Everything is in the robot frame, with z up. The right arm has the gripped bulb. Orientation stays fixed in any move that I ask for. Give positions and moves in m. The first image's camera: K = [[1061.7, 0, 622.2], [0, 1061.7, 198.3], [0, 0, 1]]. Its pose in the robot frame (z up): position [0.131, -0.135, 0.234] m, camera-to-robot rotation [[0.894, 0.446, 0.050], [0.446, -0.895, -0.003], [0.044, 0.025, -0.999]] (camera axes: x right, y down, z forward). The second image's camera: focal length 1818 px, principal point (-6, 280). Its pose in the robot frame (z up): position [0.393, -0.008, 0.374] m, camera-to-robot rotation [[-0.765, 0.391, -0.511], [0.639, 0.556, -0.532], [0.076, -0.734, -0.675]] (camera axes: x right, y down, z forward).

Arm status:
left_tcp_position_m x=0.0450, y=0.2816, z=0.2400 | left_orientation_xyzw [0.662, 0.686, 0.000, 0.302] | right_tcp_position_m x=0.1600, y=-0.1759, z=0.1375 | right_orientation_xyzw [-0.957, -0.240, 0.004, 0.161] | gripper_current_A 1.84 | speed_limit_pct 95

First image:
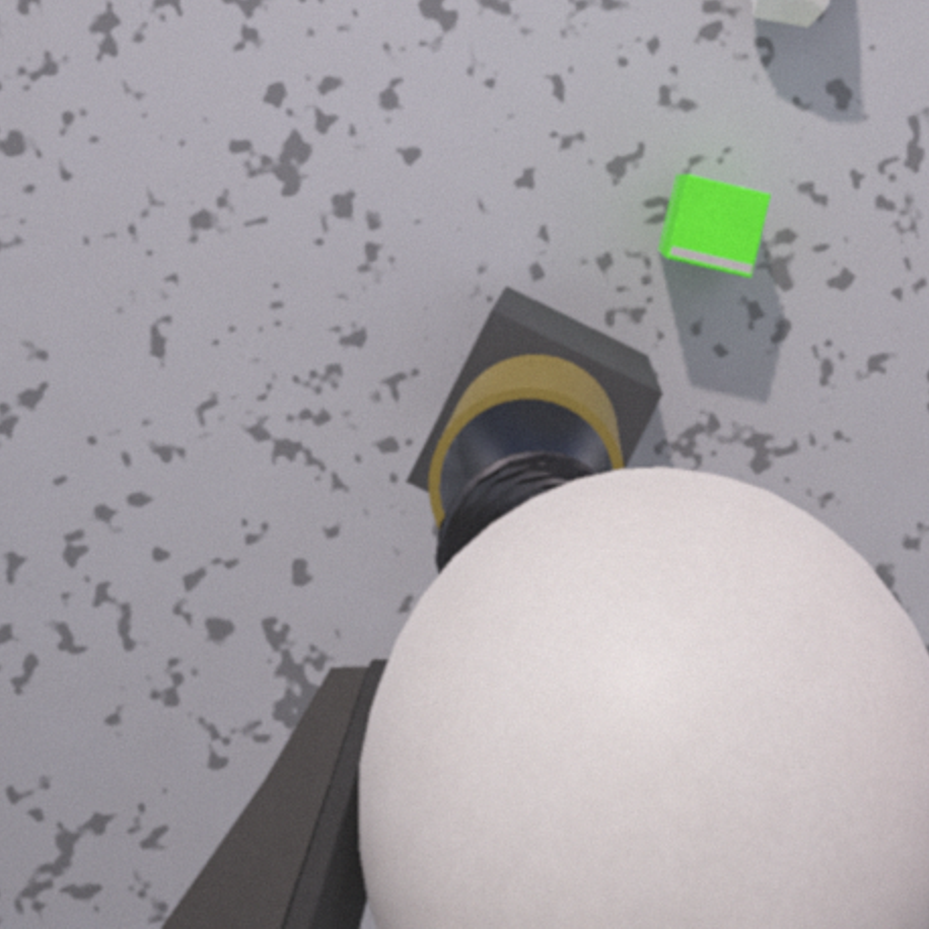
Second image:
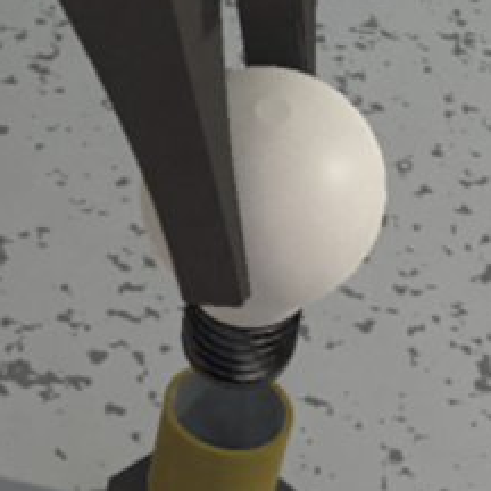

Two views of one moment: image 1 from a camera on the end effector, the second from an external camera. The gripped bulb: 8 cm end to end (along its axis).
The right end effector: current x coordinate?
0.1600 m
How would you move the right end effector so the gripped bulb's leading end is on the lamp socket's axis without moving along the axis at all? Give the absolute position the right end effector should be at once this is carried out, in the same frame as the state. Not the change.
x=0.1581, y=-0.1755, z=0.1375
